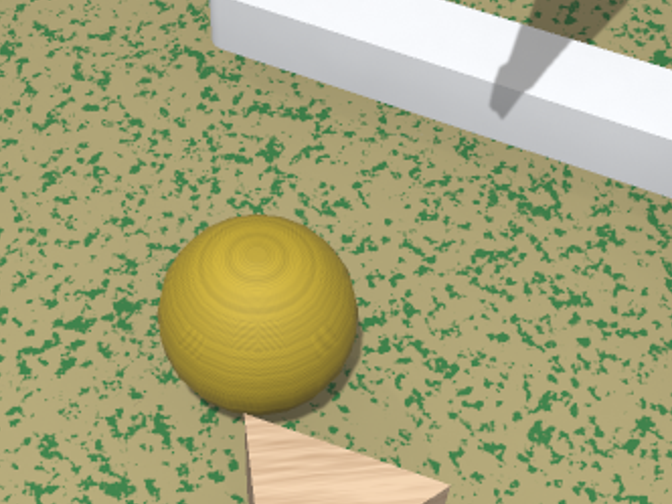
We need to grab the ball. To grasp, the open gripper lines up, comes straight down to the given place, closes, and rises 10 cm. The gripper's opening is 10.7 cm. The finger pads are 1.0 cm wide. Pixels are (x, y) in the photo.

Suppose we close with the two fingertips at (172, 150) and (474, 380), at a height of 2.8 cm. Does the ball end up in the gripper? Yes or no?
No
